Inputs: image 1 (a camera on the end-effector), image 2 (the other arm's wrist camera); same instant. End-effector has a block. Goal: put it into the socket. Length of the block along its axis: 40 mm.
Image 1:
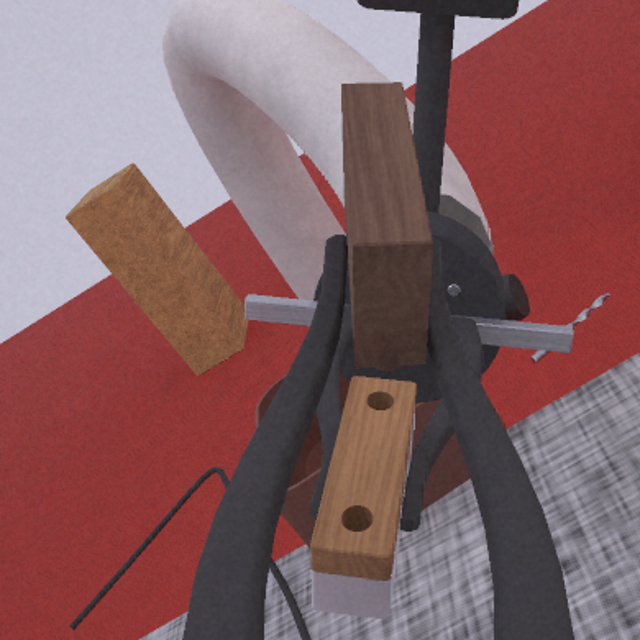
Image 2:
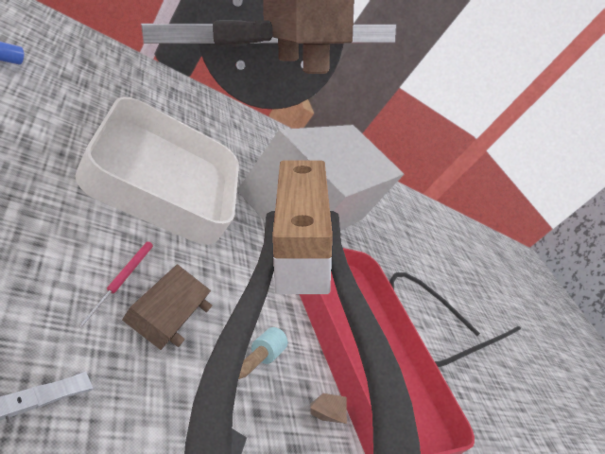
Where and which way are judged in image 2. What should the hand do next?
Swing the block's back end 7° to the near side, pivoting on its leading end. Turn it 12° clockwise, as seen from its back end. Shift the block 0.6 mm right and 5.5 mm to the far side. Then push it straight in.
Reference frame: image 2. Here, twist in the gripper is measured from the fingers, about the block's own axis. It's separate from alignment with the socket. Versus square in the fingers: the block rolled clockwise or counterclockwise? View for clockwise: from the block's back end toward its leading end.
counterclockwise
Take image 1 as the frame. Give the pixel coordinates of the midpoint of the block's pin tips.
(379, 295)
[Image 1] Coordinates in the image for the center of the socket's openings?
(369, 454)
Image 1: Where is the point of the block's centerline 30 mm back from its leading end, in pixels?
(380, 191)
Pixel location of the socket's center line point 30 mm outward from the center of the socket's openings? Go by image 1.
(372, 365)
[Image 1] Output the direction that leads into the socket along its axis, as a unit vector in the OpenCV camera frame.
[-0.05, 0.84, 0.53]
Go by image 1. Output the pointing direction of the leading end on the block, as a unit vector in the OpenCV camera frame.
[-0.03, 0.77, 0.64]
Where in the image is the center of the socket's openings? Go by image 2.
(302, 192)
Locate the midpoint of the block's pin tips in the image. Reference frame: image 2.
(300, 65)
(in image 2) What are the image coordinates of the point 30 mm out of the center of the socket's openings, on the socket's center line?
(302, 113)
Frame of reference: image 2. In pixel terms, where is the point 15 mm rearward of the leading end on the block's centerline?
(300, 11)
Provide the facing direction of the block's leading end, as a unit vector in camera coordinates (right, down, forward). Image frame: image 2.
[0.00, 0.91, 0.41]
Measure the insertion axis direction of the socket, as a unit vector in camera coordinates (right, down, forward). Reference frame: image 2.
[0.00, 0.85, 0.53]
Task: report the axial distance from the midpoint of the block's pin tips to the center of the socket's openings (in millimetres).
46.6 mm
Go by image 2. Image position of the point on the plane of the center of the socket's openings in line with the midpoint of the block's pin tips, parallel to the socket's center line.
(300, 199)
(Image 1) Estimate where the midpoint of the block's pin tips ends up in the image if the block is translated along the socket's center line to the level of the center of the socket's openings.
(375, 439)
